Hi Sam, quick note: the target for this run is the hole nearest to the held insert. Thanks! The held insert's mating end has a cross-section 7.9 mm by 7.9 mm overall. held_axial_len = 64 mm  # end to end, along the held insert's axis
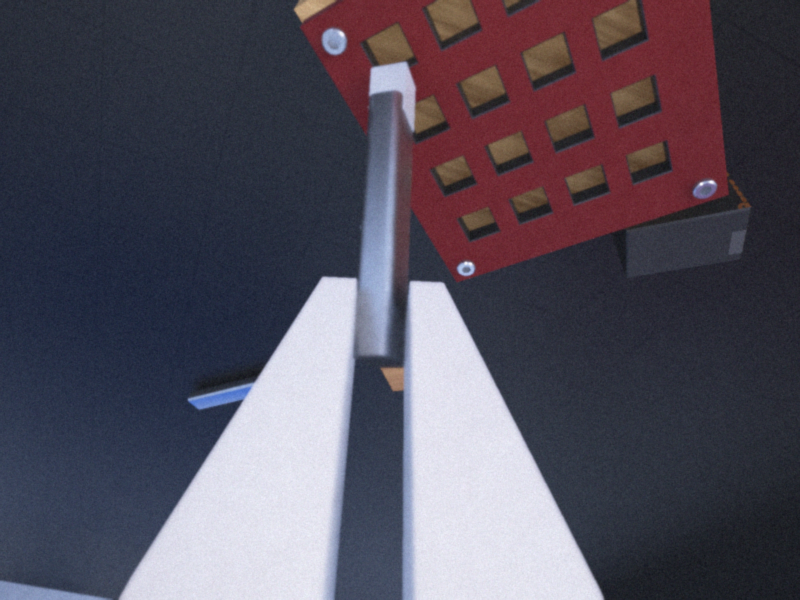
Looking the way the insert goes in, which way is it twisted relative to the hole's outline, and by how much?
Clockwise, 14°

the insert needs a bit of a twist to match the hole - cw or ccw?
ccw

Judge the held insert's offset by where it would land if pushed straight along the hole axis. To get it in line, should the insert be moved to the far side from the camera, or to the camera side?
To the camera side, 3.9 mm.

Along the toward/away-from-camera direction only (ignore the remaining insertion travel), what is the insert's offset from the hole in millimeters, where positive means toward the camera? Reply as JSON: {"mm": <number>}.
{"mm": -3.9}

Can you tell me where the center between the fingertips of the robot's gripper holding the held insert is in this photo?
(381, 309)

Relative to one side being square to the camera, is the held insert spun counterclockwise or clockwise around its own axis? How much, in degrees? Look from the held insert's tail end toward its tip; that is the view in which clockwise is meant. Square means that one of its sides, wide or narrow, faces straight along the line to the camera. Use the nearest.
counterclockwise, 18°

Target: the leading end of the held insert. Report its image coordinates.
(393, 76)

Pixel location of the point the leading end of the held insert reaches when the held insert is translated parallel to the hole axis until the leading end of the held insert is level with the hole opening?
(394, 72)

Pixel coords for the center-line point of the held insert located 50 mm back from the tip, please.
(383, 291)

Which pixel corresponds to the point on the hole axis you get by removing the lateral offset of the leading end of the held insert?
(388, 56)

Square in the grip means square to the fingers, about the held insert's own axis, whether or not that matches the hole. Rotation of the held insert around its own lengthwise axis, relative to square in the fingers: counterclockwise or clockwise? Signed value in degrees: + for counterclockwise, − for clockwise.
18

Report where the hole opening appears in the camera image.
(389, 53)

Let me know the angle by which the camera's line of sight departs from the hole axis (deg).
21°

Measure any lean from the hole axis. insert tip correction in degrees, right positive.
6

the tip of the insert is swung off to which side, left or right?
left

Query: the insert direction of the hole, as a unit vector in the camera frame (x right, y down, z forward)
[0.06, -0.72, 0.69]

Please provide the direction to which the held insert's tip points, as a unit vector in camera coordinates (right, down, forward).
[0.04, -0.95, 0.30]

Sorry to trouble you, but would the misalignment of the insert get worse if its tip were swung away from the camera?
No

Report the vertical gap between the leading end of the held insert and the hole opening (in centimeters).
0.21 cm

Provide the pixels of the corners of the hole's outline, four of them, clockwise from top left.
(361, 43), (397, 23), (416, 62), (381, 80)
